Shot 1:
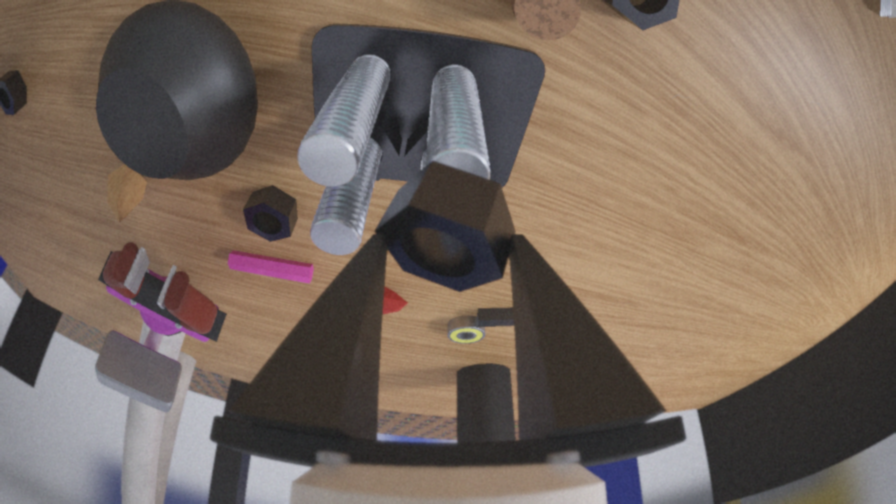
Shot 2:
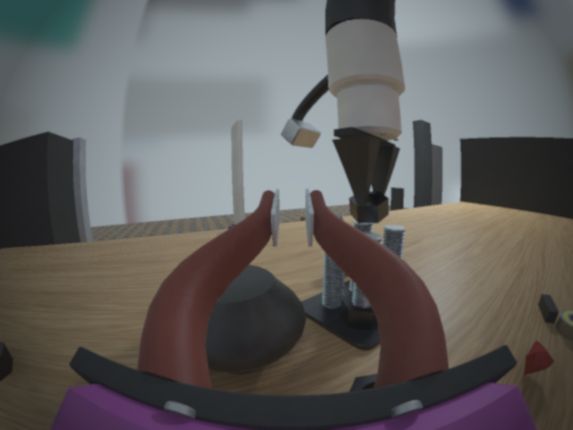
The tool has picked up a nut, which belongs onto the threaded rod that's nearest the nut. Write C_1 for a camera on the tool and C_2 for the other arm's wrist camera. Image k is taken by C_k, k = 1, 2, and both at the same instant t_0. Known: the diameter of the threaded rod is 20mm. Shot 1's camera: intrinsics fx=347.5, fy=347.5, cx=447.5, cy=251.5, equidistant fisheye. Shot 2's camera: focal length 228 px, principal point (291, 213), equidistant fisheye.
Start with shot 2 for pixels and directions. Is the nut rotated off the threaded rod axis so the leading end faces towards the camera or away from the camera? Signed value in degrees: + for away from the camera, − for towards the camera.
+19
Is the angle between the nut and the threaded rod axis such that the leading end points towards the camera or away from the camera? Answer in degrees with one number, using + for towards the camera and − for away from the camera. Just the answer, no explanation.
-19
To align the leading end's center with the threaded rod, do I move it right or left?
left
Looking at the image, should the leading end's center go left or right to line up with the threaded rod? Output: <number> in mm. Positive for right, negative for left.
-5.5
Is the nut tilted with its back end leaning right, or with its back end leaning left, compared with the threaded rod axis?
left
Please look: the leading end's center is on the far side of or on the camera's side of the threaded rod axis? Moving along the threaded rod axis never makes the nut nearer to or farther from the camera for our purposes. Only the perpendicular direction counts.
camera's side
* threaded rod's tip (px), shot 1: (457, 177)
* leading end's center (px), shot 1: (456, 209)
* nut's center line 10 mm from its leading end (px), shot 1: (445, 234)
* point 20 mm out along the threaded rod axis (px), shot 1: (459, 225)
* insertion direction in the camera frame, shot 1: [0.00, -0.77, 0.64]
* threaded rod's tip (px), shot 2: (363, 221)
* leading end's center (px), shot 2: (369, 214)
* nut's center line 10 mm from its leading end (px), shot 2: (369, 204)
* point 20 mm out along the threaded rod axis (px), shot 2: (363, 200)
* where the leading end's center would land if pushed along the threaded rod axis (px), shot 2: (369, 222)
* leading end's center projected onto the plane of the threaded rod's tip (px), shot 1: (456, 192)
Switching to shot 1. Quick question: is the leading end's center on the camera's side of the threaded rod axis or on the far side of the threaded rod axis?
far side
